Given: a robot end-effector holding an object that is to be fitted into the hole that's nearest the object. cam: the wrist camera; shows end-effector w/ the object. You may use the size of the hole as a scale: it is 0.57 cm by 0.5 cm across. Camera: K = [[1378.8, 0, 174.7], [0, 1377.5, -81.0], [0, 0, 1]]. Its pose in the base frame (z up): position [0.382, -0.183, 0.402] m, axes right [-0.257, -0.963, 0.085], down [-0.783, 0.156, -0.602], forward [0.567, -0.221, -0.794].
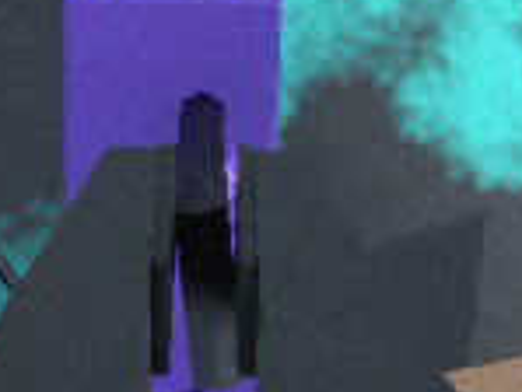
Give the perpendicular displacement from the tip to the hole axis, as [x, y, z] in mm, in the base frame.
[-0.1, 0.0, -0.1]
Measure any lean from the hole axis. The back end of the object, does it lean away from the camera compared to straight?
No
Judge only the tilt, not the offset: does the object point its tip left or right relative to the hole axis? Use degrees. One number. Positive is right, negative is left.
-1
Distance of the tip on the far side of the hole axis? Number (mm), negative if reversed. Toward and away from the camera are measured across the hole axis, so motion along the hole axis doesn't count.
0
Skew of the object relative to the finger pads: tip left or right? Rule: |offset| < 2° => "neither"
neither
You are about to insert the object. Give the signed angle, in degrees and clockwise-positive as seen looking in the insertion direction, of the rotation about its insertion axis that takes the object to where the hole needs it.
+8°
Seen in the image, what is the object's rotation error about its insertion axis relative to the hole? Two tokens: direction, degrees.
anticlockwise 8
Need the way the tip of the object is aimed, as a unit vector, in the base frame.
[0.65, -0.25, -0.72]
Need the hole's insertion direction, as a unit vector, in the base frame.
[0.77, -0.29, -0.57]
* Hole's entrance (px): (201, 114)
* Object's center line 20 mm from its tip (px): (202, 175)
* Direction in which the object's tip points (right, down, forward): [0.02, -0.11, 0.99]
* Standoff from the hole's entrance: 2 mm
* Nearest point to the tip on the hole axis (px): (201, 122)
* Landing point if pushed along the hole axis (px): (201, 113)
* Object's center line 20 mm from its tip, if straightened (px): (199, 215)
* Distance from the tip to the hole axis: 0 mm
